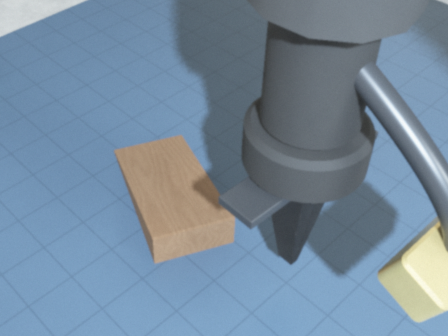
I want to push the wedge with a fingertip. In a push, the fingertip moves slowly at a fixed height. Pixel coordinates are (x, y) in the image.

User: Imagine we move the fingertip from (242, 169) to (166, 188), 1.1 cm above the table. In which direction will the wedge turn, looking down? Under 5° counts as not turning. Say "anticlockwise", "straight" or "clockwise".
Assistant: anticlockwise
